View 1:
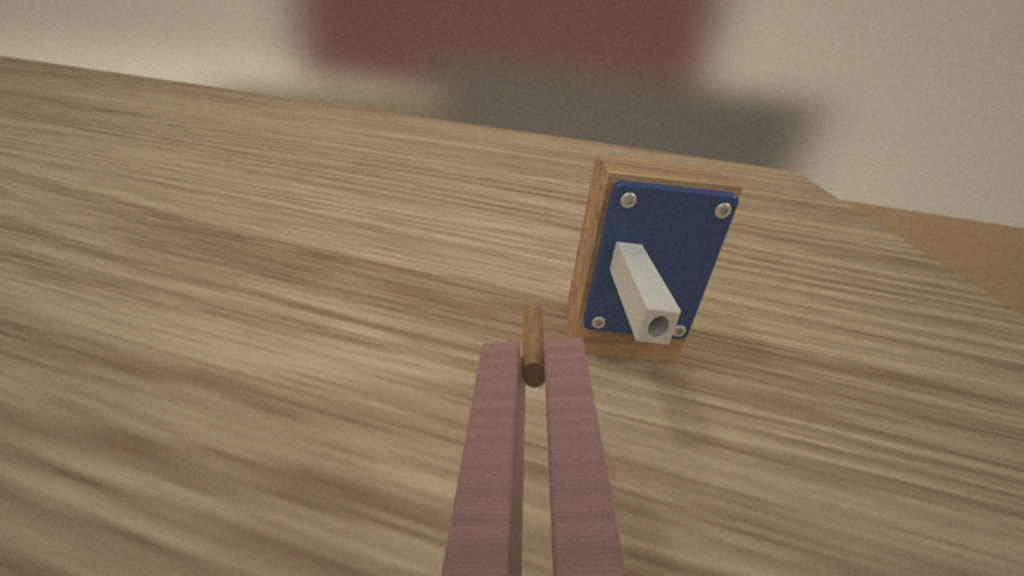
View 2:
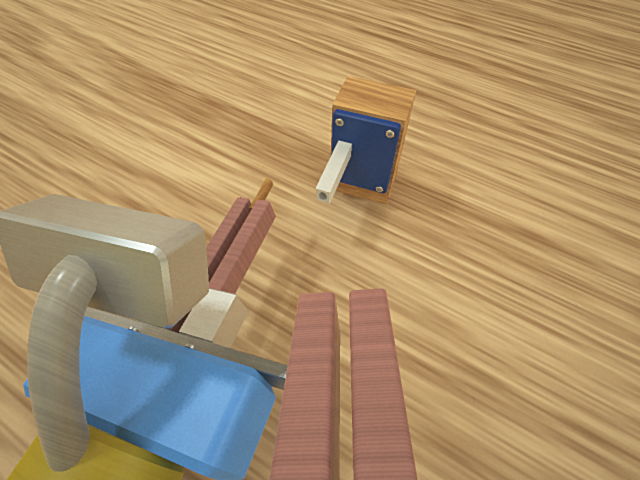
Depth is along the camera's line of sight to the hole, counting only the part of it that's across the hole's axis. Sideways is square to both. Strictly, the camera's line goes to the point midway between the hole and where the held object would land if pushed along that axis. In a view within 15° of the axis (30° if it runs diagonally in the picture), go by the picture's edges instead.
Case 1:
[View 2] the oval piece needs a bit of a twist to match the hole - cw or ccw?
cw
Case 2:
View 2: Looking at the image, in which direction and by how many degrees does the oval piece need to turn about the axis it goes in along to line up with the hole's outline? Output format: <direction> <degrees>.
clockwise 12.4
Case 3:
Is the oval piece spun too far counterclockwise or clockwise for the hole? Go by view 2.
Counterclockwise
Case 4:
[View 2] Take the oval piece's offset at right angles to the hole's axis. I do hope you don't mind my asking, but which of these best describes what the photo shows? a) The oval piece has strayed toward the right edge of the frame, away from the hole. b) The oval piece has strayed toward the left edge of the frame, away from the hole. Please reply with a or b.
b
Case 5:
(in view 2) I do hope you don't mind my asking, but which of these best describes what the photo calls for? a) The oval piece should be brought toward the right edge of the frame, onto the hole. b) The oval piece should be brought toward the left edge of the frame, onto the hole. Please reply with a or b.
a
